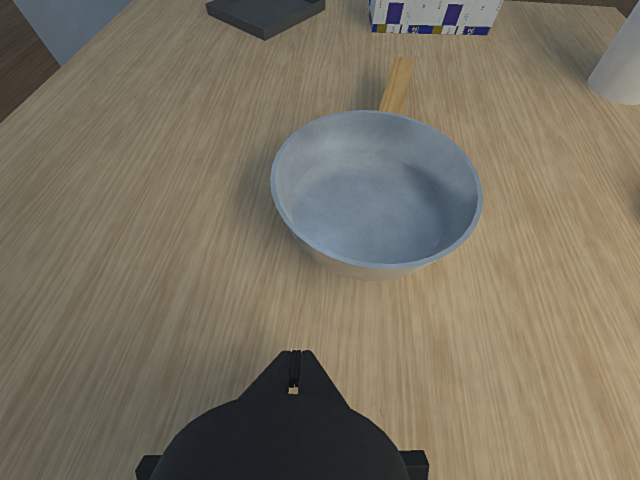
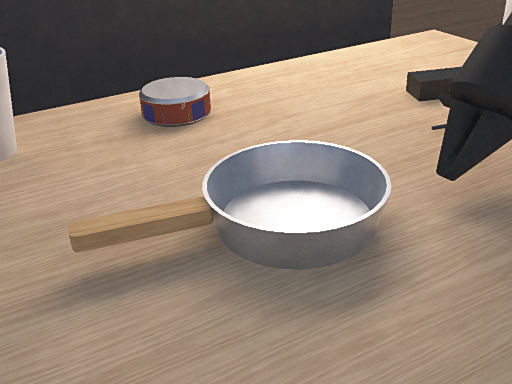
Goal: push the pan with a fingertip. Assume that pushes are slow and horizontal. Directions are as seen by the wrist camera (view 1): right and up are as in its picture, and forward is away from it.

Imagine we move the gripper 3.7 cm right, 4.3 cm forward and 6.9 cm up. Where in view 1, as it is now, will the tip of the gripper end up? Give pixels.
[353, 232]

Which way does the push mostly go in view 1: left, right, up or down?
up

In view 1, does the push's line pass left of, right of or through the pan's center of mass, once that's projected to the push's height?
Through it

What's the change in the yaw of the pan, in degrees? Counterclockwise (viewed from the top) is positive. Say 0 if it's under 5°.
0
